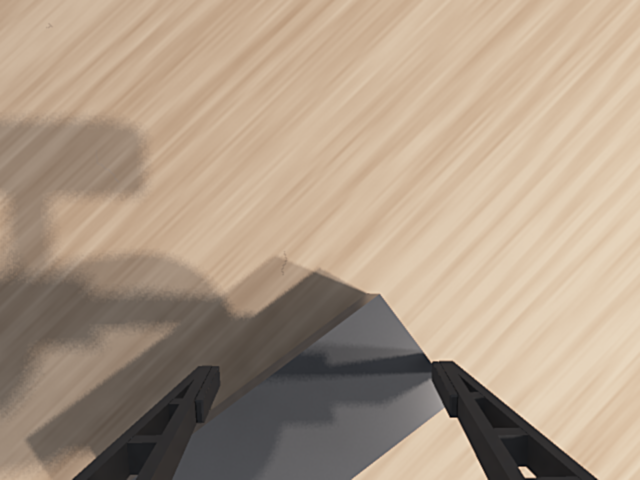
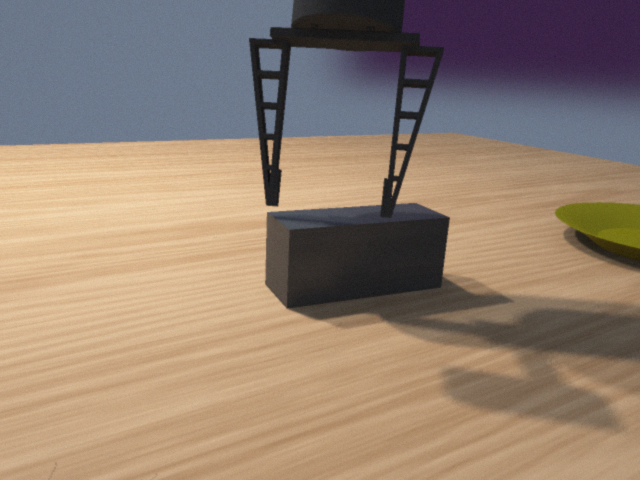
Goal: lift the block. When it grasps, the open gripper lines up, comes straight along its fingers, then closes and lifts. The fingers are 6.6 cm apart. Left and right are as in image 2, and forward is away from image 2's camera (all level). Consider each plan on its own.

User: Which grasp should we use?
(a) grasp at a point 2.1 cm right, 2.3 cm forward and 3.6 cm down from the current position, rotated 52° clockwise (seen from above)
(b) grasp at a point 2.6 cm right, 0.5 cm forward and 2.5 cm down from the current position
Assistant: (a)

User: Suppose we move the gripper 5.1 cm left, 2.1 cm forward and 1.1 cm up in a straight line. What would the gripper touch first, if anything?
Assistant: Nothing

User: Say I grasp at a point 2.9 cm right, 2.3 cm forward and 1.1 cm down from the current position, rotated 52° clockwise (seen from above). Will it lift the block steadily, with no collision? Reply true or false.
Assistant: true

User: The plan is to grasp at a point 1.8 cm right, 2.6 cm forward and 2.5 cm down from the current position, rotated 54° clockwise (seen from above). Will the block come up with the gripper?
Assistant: Yes.

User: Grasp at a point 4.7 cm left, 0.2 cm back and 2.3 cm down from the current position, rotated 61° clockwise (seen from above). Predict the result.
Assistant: The fingers miss it, and close on air.

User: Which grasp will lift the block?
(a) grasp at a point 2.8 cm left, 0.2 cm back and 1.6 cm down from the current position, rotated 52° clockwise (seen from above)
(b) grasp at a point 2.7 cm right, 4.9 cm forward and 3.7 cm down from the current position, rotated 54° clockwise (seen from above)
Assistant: (a)

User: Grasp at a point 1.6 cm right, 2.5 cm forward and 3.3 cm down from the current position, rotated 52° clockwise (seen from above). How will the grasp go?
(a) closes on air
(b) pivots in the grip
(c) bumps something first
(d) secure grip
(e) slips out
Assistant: d

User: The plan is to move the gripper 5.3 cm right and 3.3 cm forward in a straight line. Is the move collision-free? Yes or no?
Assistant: Yes

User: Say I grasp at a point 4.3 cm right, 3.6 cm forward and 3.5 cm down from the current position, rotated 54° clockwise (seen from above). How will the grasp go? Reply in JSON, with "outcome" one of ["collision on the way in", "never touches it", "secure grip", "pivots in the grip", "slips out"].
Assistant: {"outcome": "secure grip"}

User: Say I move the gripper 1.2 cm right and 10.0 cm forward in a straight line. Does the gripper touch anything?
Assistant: No
